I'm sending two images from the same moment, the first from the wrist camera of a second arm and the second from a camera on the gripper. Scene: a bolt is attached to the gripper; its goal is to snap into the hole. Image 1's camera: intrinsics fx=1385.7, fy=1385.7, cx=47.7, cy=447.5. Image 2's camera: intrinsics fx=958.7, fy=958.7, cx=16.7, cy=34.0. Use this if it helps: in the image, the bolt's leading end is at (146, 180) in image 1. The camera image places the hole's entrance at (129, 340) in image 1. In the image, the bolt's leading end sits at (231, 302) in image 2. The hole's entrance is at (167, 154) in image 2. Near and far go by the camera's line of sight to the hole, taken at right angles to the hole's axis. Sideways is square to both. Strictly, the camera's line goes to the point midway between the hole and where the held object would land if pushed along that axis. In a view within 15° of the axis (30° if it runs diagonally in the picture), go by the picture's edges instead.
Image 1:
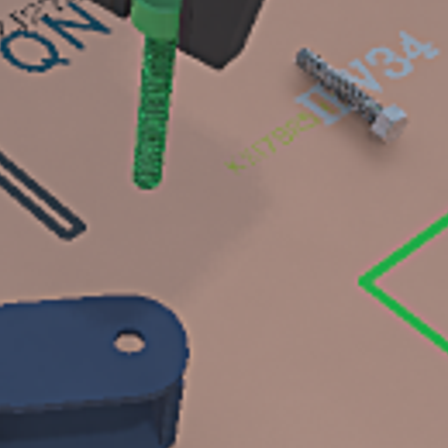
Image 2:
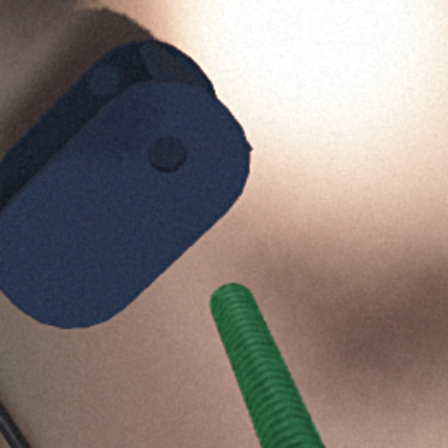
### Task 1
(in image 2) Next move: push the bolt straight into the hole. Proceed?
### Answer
Yes. It's lined up and straight, so slide it straight in.
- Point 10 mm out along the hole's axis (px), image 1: (133, 306)
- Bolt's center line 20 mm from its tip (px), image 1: (156, 87)
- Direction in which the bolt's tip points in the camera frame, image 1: [-0.02, 0.56, 0.83]
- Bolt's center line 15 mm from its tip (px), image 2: (266, 386)
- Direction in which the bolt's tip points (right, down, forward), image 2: [0.00, -0.24, 0.97]
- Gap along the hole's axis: 43.0 mm
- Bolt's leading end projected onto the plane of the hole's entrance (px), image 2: (169, 155)
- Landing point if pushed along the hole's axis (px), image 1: (130, 341)
